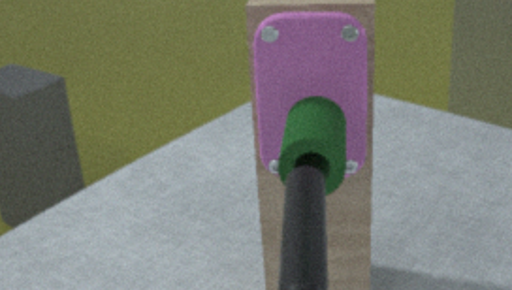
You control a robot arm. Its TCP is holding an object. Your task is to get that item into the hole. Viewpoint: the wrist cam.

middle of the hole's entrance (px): (311, 169)
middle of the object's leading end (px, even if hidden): (305, 182)
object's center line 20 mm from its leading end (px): (304, 221)
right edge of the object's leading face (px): (321, 183)
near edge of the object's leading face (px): (306, 167)
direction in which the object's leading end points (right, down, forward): [-0.04, -0.55, 0.84]
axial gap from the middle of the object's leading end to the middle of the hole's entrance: 14.4 mm
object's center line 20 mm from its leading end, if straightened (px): (301, 222)
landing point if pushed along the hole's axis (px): (308, 157)
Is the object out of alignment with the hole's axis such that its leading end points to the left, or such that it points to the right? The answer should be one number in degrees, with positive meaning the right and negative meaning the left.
-2
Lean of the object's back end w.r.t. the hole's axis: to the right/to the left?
right
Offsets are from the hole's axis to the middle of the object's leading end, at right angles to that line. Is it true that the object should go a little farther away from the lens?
Yes
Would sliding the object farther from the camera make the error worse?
No
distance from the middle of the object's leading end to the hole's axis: 3.8 mm
